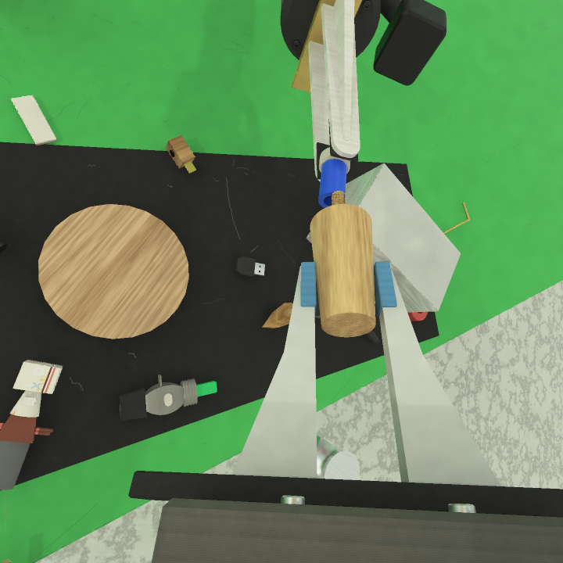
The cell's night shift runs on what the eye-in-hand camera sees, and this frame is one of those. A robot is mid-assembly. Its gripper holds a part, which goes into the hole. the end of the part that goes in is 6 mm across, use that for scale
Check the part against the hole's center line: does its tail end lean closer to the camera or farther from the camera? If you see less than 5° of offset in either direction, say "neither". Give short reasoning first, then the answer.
If it were straight, the part would be seen about 50° from end-on
It's seen about 41° from end-on
Its tail end leans 50 - 41 = 9° closer to the camera, so its tip points farther from the camera
So: closer
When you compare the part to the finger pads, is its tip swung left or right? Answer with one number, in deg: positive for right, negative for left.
0
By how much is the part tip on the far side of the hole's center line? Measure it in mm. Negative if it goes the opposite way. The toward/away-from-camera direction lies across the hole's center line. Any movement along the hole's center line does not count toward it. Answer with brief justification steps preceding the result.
Tip at (338, 195), hole at (331, 201)
Gap along the axis ≈ 0.9 mm
Pushed straight in, it lands at (338, 193)
Its miss has a component of 7.7 px closer to the camera
Scale that way ≈ 1.43 px/mm
Offset = 7.7 / 1.43 = 5.4 mm
So: -5.4
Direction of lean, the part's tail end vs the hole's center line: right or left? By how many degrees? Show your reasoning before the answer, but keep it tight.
Tip at (338, 195)
50 mm back along its center line: (345, 286)
If it were straight, that would be at (330, 295)
The difference has a component of 13.0 px right
At about 2.66 px/mm, that's 13.0 / 2.66 = 4.9 mm
Its tail end leans asin(4.9 / 50) = 6° that way, so its tip points left
So: right, 6°
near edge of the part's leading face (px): (338, 190)
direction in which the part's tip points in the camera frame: [0.04, -0.82, 0.57]
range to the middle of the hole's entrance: 16.5 cm
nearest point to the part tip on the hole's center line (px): (331, 202)
